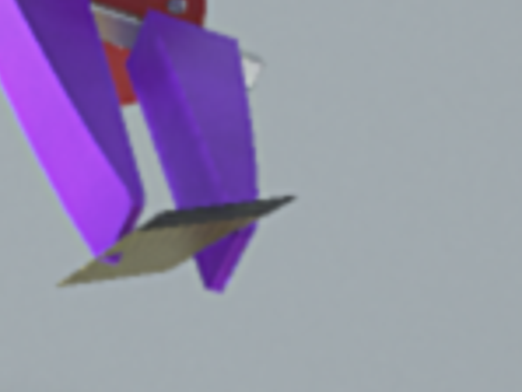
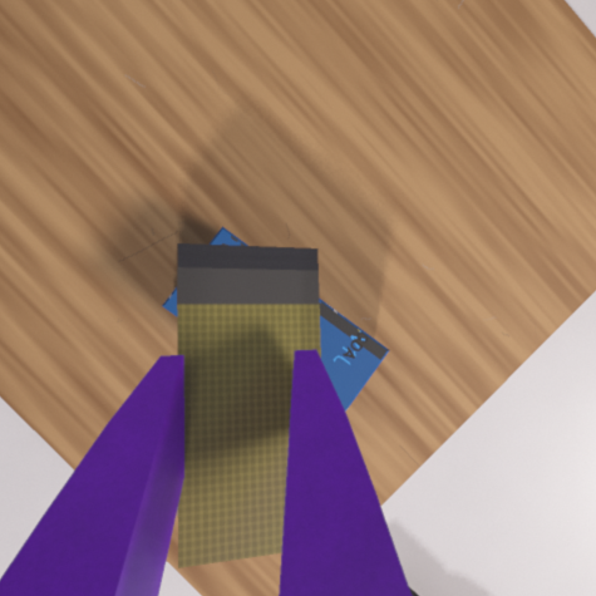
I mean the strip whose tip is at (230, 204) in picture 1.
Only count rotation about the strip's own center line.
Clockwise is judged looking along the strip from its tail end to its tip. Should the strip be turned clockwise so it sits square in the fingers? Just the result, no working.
No

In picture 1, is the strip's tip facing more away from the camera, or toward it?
Toward

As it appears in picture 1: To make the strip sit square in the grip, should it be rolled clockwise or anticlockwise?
Clockwise
